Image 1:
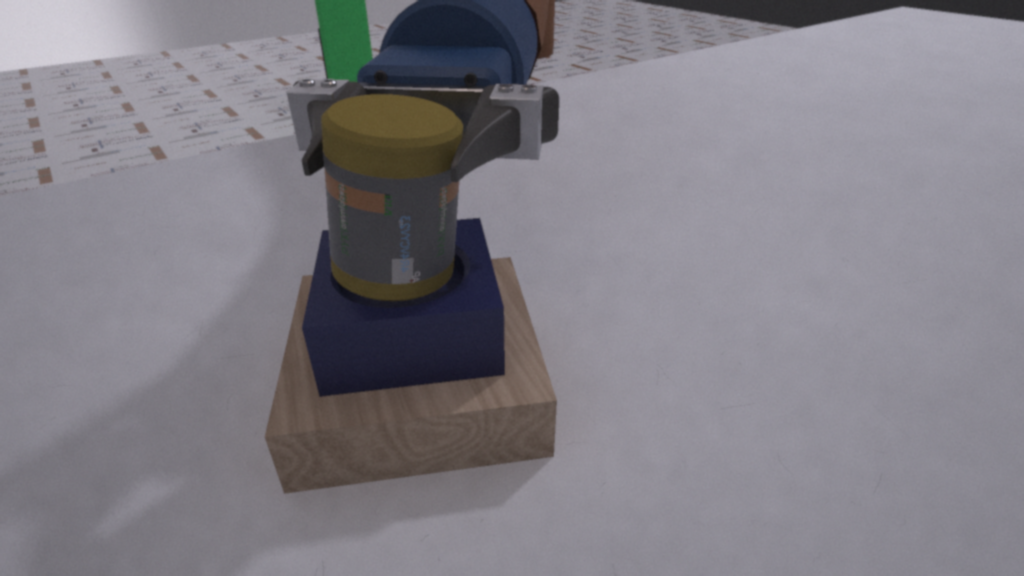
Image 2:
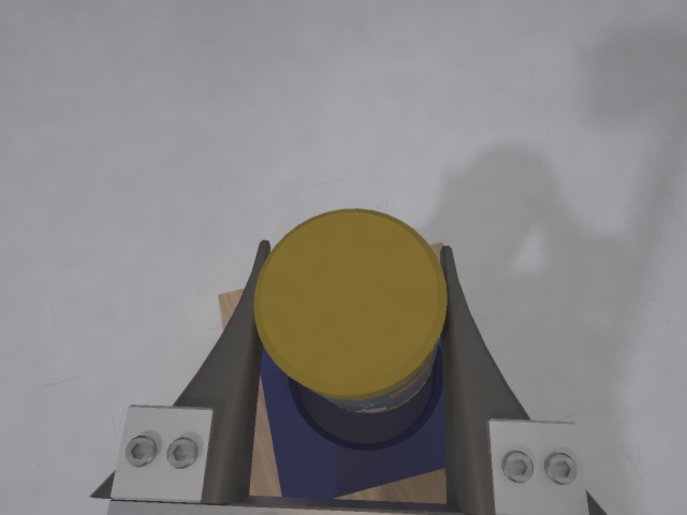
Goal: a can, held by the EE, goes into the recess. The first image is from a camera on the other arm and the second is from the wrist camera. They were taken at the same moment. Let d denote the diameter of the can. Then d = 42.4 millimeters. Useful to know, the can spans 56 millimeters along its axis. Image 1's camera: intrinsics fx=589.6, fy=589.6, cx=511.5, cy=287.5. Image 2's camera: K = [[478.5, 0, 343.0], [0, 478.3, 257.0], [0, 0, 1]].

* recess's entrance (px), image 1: (401, 267)
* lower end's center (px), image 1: (393, 269)
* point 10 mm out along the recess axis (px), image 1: (398, 244)
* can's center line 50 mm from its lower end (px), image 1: (393, 134)
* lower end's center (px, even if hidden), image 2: (368, 345)
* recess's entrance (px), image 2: (365, 366)
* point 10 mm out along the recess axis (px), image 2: (366, 360)
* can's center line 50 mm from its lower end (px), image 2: (350, 300)
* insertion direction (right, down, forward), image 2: [0.01, 0.37, 0.93]
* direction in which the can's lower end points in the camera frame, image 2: [0.13, 0.37, 0.92]
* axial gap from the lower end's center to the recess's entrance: 3.0 mm
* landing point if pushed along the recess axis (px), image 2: (368, 347)
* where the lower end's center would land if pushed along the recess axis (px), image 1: (394, 276)

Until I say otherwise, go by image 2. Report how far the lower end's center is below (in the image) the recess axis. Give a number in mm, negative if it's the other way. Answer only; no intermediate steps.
-6.2

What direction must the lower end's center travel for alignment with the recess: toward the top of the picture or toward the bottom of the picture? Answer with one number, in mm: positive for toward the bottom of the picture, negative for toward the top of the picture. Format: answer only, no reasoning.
6.2

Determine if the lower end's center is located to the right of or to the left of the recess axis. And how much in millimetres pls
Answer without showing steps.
right, 1.0 mm

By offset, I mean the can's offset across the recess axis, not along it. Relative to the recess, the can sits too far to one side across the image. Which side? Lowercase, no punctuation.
right

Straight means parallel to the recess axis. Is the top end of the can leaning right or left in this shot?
Left.

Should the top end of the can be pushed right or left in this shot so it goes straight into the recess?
Right.

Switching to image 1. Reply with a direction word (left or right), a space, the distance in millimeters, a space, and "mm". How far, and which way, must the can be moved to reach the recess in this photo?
right 2.8 mm
